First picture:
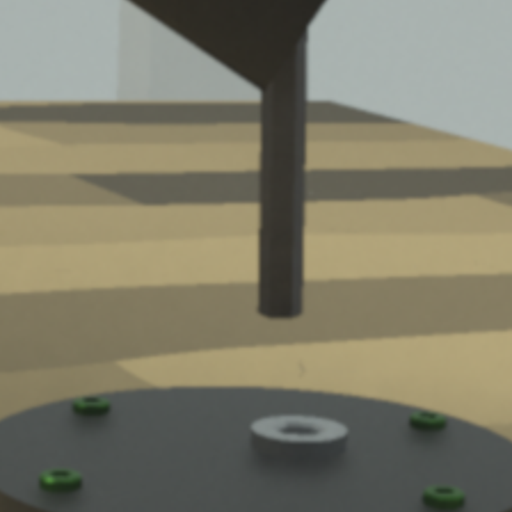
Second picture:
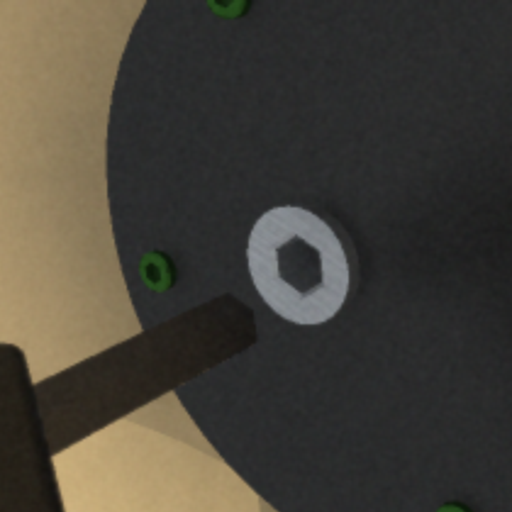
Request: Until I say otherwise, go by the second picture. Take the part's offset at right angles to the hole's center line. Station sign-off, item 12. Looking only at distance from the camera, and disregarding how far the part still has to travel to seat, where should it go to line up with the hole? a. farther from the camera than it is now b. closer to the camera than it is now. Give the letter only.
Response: a
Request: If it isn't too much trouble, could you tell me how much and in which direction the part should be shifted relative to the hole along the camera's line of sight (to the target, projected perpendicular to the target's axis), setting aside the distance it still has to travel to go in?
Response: 1.9 mm away from the camera
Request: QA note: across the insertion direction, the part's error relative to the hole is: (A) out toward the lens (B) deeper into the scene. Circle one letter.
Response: A
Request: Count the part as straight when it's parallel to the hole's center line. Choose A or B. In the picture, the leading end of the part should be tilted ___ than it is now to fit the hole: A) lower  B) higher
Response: A
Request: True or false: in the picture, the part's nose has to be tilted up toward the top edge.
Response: False
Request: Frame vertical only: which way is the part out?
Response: Toward the bottom
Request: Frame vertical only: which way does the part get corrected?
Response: Toward the top
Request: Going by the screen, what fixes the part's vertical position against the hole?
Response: Bring it higher
